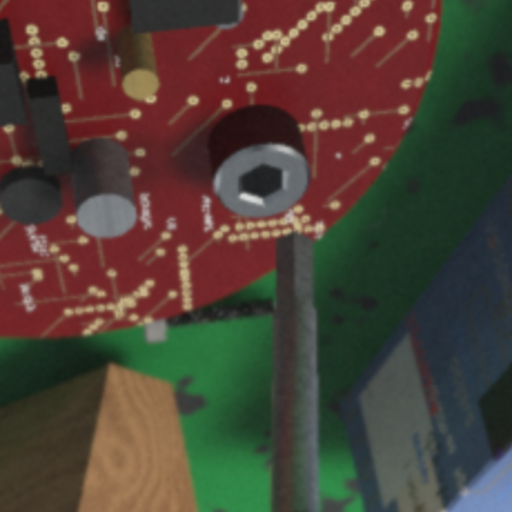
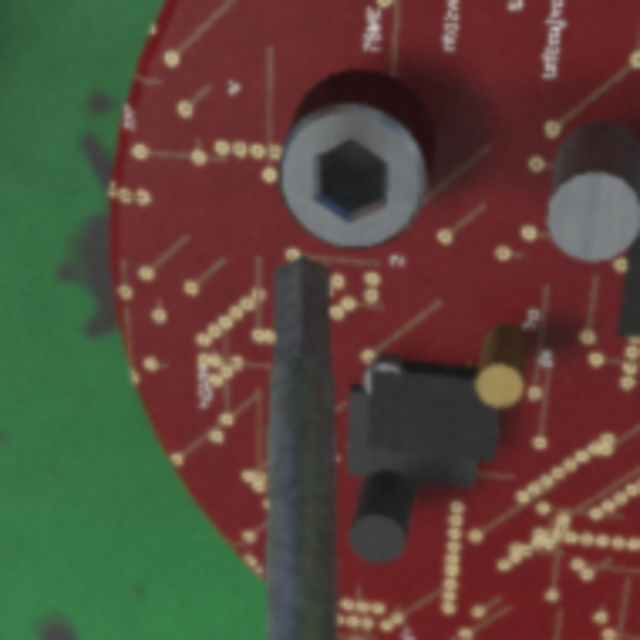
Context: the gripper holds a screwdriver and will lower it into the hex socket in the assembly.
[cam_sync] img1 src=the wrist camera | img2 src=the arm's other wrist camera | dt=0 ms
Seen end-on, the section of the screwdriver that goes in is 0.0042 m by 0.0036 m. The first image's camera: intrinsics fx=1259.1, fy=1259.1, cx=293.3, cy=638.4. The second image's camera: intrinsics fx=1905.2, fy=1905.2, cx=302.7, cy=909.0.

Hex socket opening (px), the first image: [263, 184]
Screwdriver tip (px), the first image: [294, 245]
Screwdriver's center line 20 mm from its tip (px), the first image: [294, 388]
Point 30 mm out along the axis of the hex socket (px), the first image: [311, 420]
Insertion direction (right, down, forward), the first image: [-0.16, -0.90, 0.40]
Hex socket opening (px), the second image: [350, 181]
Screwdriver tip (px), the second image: [302, 278]
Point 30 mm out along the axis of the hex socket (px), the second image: [274, 423]
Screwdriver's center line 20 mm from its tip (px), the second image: [302, 496]
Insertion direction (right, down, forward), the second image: [0.16, -0.72, 0.67]
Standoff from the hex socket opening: 10.2 mm
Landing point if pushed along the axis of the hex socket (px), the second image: [326, 204]
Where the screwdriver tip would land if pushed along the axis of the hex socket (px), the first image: [278, 169]
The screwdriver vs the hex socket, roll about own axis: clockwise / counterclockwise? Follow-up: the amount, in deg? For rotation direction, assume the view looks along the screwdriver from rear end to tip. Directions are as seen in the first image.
0.0 degrees
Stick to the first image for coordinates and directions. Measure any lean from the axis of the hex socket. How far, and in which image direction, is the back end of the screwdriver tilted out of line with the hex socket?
7.9° to the left
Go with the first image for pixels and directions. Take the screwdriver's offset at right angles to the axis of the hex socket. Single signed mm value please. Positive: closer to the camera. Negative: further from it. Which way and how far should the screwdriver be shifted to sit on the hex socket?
-1.6
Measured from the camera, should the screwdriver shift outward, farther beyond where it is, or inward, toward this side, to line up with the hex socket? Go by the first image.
Outward
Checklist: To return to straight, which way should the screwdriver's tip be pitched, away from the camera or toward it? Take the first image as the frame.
The tip should be pitched 10.7° toward the camera.
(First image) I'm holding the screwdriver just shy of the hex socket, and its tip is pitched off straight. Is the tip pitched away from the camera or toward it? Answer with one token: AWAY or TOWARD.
AWAY
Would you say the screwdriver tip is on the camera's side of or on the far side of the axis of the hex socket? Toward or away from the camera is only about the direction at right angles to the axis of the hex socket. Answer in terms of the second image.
Far side
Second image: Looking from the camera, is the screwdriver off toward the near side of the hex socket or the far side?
Far side
